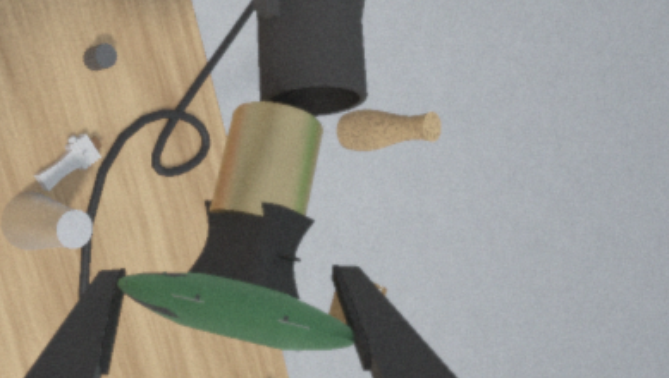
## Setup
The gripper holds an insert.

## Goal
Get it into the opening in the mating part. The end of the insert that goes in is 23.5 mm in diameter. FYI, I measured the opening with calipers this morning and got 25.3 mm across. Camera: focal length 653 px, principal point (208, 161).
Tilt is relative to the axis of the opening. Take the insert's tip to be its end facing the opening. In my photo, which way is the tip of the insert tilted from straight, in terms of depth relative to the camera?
Away from the camera

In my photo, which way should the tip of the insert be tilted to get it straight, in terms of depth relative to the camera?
Toward the camera

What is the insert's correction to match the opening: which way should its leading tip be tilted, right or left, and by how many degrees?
Left, 14 degrees

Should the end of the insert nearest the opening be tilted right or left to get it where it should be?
left

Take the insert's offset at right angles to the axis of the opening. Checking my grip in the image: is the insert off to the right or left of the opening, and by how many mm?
Left, 9.3 mm

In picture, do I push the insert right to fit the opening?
Yes

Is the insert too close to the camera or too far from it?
Too close
